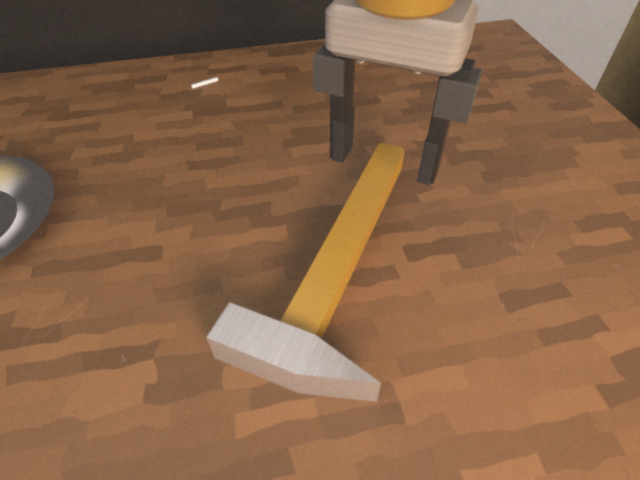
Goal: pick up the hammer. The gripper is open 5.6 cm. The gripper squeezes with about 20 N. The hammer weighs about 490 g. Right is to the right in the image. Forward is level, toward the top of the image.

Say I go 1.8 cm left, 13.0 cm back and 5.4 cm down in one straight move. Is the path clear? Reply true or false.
false
